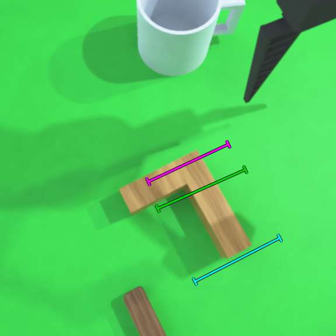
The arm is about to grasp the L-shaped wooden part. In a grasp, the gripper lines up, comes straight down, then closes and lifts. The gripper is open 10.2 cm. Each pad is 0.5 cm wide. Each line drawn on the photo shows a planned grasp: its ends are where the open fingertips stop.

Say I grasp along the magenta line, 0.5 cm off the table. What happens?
A finger hits the L-shaped wooden part on the way in.
